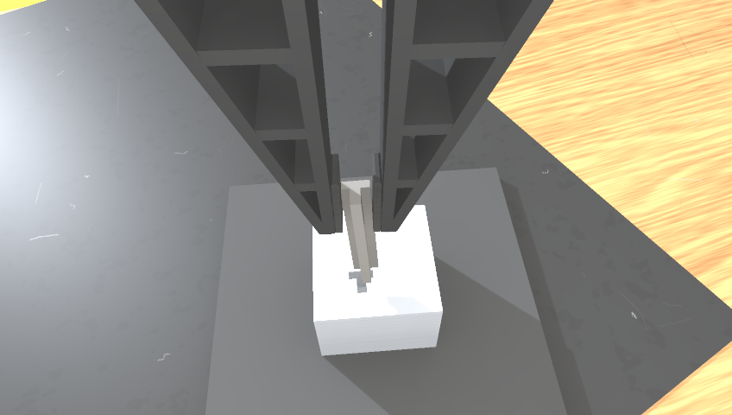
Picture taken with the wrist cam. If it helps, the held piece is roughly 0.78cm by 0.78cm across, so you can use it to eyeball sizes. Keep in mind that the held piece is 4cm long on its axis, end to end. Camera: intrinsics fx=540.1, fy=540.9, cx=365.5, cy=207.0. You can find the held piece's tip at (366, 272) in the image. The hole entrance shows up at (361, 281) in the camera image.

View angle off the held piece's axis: 30.7°
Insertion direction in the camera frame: [0.03, 0.60, 0.80]
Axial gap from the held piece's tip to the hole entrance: 7 mm
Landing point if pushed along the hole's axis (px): (366, 283)
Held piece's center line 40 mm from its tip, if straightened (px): (362, 193)

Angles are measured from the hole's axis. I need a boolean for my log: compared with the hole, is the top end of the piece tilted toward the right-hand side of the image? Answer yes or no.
no

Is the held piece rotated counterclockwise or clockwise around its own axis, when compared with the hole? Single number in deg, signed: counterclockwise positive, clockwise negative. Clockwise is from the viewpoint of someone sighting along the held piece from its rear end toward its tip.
-1.8

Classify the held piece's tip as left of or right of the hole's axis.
Right

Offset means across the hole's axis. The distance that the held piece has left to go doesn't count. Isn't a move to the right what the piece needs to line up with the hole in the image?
No

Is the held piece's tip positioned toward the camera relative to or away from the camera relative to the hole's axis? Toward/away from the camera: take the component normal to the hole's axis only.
Toward

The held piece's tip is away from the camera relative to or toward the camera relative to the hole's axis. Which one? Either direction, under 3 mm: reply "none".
none
